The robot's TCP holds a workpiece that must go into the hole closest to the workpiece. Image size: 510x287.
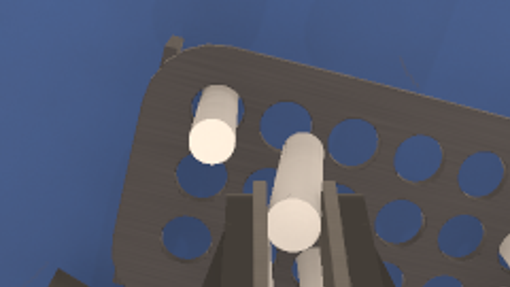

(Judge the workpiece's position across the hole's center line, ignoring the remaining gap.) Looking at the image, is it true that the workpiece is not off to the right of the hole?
No
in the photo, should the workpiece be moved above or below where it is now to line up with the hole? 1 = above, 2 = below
1
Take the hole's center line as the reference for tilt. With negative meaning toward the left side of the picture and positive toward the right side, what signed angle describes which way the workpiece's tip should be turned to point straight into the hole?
-5°
